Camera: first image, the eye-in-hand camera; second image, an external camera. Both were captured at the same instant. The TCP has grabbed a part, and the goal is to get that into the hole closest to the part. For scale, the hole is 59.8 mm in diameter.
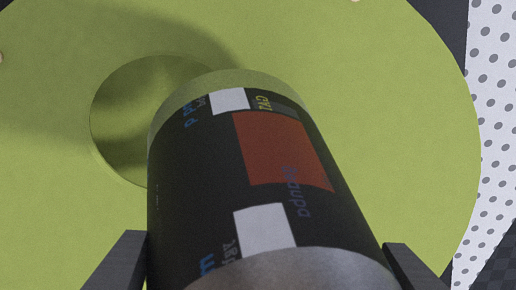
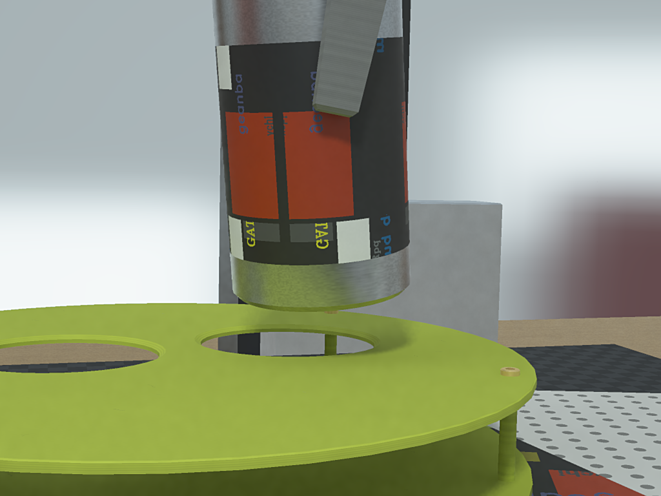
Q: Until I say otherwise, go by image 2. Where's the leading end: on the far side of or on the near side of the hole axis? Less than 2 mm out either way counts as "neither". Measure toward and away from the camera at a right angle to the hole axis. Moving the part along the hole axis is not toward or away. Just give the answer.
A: Near side

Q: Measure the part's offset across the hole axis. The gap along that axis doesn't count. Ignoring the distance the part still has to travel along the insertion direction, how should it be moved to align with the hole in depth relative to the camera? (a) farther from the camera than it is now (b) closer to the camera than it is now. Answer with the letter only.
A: a

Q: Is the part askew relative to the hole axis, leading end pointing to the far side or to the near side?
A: Far side

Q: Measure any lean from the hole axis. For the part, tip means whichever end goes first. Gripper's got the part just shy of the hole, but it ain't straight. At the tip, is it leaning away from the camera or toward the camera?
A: Away

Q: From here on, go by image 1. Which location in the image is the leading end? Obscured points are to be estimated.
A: [231, 140]

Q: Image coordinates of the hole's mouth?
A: [168, 130]

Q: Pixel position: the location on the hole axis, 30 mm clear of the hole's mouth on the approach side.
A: [161, 171]

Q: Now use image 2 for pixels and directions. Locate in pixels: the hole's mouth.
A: [287, 338]

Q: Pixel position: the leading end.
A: [322, 289]

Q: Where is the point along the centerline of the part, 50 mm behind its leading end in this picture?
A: [313, 133]

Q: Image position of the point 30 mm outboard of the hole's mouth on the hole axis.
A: [289, 252]

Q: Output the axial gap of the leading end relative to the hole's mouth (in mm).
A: 20.1 mm

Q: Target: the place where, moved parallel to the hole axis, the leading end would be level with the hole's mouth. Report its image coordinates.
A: [320, 351]

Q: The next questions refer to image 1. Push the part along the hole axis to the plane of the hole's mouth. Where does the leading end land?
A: [229, 115]

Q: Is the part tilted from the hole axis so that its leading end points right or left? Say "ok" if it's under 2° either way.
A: Left
